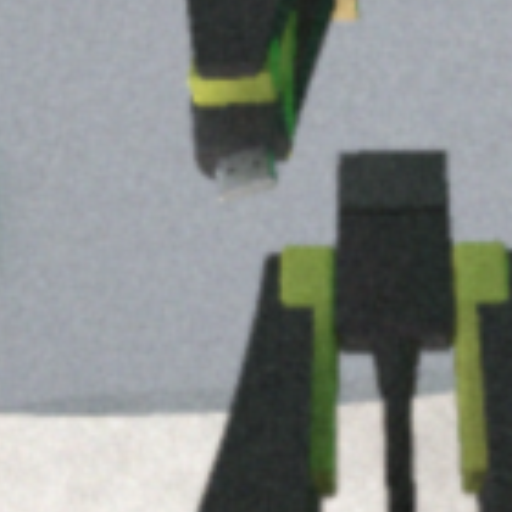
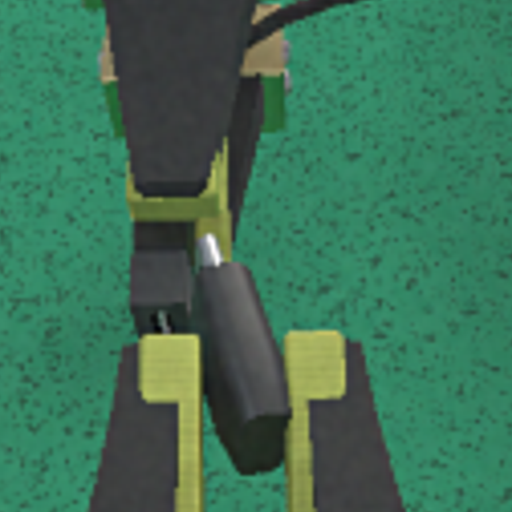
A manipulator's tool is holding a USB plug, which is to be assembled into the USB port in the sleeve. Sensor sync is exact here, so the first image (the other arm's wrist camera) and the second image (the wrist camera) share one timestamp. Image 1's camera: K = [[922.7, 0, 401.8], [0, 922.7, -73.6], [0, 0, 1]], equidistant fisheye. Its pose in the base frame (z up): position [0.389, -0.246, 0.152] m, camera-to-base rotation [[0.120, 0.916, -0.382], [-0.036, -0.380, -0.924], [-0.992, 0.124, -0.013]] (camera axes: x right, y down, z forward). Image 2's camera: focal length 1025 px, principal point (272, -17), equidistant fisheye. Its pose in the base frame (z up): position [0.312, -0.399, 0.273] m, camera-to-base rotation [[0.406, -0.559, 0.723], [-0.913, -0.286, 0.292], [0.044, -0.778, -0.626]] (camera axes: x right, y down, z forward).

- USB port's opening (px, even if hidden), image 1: (392, 167)
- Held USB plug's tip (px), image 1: (248, 190)
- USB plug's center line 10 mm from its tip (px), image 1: (242, 142)
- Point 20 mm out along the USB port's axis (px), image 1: (390, 46)
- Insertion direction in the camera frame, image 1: [0.02, 0.66, -0.75]
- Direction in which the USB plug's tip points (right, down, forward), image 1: [0.22, 0.45, -0.86]
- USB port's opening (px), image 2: (163, 327)
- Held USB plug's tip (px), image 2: (204, 259)
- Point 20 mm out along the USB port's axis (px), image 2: (160, 466)
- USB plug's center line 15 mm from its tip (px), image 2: (234, 355)
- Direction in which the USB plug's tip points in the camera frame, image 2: [-0.26, -0.49, 0.83]
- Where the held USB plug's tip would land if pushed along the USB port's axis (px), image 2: (204, 251)
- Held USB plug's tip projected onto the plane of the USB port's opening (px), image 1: (248, 198)
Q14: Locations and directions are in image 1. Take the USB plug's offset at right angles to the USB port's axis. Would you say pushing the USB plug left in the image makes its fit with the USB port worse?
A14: Yes
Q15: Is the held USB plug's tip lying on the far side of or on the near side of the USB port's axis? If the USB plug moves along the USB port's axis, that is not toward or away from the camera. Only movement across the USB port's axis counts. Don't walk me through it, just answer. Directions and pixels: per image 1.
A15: Far side
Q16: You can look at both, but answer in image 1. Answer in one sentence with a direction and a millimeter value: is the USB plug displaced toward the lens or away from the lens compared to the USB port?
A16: It is displaced 9.0 mm away from the lens.
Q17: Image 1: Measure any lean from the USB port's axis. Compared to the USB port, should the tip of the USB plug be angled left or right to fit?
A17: Left.
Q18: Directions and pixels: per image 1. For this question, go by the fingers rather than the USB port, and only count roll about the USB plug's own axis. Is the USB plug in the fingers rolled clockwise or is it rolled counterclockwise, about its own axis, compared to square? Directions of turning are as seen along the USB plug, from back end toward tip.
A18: Clockwise
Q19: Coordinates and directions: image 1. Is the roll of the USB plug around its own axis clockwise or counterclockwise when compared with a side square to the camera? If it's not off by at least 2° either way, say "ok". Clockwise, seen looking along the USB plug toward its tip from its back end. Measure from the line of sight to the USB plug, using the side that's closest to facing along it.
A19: Clockwise
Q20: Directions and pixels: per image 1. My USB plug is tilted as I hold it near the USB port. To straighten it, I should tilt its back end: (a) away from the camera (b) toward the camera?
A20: b
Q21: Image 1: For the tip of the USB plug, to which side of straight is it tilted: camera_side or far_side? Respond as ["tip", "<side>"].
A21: ["tip", "camera_side"]
